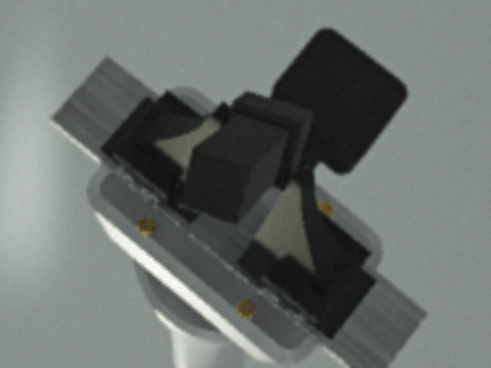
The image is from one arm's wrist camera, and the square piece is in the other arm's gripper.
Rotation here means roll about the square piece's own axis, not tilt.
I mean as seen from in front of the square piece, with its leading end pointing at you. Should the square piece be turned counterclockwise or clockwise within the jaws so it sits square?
clockwise

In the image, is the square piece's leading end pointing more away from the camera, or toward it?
toward

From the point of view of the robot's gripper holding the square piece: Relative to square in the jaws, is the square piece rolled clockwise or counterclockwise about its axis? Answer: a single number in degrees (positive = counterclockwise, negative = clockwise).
-20

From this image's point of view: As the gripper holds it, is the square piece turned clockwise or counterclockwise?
counterclockwise

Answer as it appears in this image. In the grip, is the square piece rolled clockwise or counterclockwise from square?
counterclockwise
